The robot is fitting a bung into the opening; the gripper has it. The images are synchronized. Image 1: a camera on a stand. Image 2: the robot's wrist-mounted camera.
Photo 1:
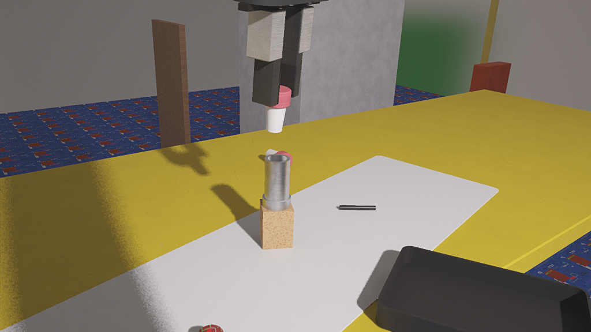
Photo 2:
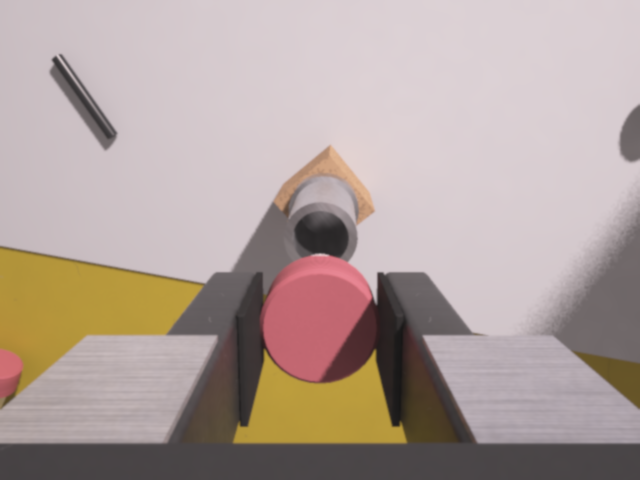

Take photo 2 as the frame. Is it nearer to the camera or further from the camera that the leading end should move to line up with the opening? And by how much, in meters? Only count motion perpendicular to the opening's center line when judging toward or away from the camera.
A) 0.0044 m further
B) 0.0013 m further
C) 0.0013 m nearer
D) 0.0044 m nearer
D
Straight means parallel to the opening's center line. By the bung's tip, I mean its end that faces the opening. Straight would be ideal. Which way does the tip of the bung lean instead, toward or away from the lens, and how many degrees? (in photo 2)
Away from the lens, 5°
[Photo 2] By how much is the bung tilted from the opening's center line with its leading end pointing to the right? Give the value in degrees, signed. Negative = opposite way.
-1
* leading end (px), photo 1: [273, 129]
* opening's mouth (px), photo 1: [277, 158]
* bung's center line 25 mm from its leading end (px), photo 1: [275, 106]
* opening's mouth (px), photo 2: [320, 238]
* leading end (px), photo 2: [320, 279]
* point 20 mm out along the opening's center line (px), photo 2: [318, 255]
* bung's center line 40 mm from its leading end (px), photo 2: [320, 323]
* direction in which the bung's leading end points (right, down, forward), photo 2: [0.00, -0.19, 0.98]
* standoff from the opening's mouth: 0.0303 m
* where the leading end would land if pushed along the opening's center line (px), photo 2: [322, 250]
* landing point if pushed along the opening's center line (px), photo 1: [273, 157]
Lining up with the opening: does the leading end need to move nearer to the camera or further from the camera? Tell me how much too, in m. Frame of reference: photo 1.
nearer, 0.0018 m
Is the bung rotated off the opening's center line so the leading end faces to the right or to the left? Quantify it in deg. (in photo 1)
left, 3 deg
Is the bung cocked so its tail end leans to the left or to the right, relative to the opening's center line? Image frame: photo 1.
right
